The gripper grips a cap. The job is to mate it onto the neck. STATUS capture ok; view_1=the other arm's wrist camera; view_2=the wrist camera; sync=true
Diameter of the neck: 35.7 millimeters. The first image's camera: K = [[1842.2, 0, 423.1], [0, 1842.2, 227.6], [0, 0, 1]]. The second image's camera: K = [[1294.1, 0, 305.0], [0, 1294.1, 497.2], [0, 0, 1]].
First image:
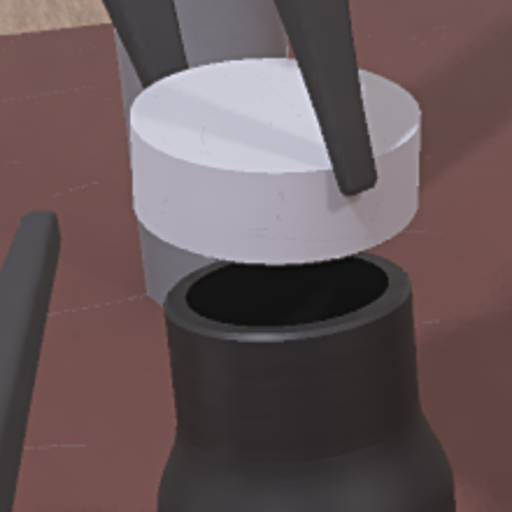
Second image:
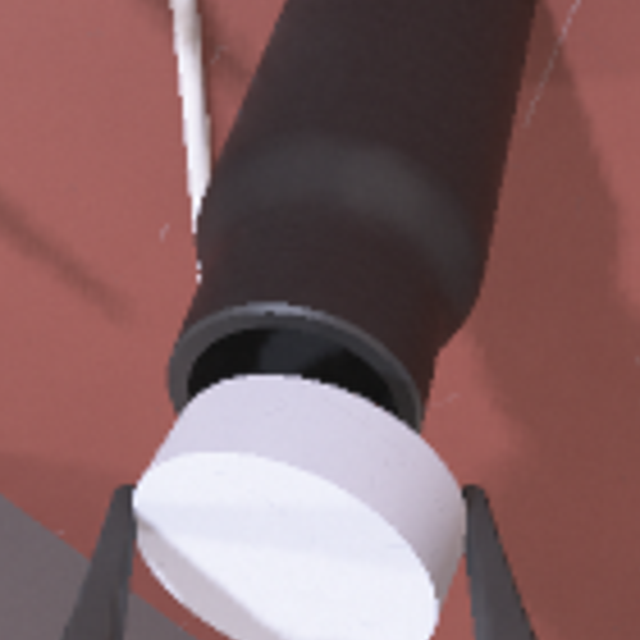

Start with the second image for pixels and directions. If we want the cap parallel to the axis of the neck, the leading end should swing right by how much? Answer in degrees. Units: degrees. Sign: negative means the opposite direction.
-9
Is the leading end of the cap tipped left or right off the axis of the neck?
right
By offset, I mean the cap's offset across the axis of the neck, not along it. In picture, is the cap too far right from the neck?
Yes
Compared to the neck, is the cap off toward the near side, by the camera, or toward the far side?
Toward the far side, 1.9 mm.
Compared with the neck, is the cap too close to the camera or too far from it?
Too far
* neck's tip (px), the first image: [287, 287]
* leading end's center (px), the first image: [276, 199]
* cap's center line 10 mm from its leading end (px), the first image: [276, 136]
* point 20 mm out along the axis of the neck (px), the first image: [275, 154]
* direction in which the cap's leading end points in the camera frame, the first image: [-0.03, 0.89, 0.45]
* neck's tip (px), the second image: [292, 408]
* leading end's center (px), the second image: [318, 491]
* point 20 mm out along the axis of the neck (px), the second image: [257, 520]
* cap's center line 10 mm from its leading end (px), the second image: [290, 547]
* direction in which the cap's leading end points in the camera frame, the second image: [0.36, -0.72, 0.60]
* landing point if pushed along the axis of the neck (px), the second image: [334, 430]
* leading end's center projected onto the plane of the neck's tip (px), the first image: [283, 271]
